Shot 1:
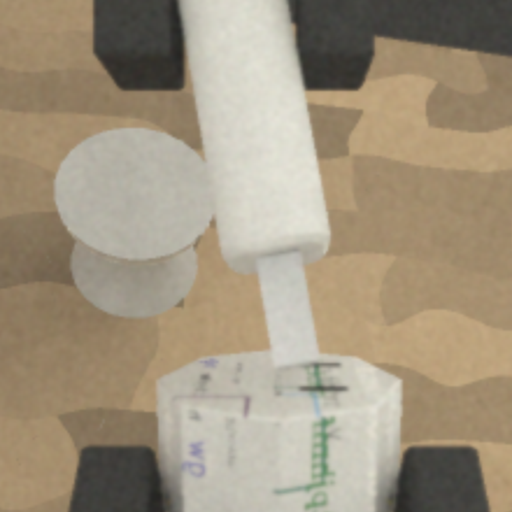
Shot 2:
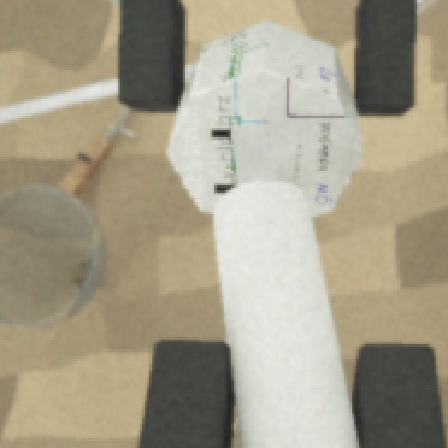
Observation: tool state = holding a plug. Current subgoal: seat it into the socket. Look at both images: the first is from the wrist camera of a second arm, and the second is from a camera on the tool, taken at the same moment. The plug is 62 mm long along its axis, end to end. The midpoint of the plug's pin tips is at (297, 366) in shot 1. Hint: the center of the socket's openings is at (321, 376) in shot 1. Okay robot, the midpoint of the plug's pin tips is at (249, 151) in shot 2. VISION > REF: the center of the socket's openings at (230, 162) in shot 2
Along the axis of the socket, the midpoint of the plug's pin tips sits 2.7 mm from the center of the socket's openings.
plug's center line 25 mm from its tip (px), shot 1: (268, 201)
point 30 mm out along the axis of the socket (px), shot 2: (215, 269)
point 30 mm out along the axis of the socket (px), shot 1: (323, 177)
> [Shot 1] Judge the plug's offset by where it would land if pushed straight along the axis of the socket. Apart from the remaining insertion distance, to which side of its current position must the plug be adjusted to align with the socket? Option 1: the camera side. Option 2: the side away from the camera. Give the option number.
2
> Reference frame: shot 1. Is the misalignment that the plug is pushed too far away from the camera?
No
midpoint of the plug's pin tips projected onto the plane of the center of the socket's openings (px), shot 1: (297, 384)
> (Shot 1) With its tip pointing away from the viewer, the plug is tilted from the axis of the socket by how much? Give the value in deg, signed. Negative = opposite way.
-16
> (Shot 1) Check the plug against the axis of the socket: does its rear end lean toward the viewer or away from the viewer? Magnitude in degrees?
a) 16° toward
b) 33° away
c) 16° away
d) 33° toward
c
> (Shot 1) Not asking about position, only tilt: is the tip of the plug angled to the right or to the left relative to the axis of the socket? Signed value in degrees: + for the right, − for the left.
11
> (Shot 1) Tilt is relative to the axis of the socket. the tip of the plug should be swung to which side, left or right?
left
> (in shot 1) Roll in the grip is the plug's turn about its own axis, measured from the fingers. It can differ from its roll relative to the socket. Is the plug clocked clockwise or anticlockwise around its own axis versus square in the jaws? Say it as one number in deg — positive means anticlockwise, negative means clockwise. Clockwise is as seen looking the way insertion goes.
-1
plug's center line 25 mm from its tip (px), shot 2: (267, 266)
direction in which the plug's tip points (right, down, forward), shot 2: [-0.16, -0.80, 0.58]
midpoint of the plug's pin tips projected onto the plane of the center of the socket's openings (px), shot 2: (249, 143)
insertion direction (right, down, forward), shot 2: [0.01, -0.61, 0.79]
